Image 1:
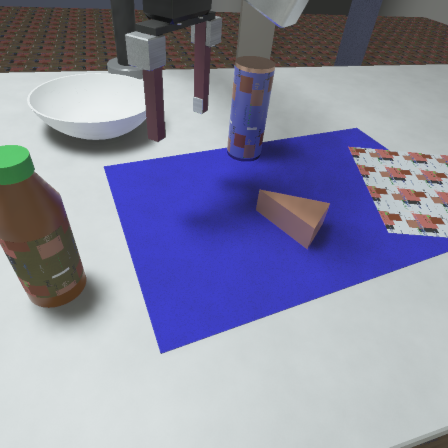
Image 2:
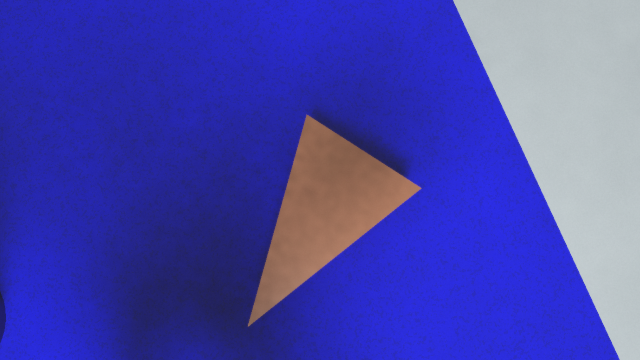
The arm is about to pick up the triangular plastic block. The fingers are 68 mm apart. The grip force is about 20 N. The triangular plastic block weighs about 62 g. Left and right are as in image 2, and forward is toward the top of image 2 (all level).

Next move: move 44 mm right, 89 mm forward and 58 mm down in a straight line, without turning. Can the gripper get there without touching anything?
Yes.
